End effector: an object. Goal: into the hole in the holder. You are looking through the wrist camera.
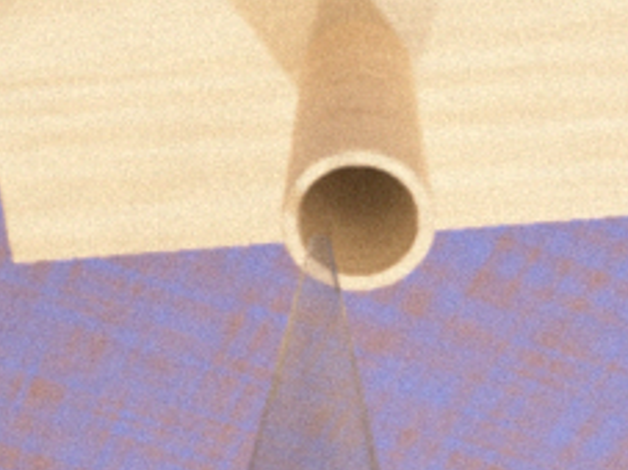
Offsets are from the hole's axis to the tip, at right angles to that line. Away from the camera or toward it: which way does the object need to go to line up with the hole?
toward

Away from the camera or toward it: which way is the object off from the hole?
away

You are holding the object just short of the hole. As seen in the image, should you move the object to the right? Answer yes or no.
Yes

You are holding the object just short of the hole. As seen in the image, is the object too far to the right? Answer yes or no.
No
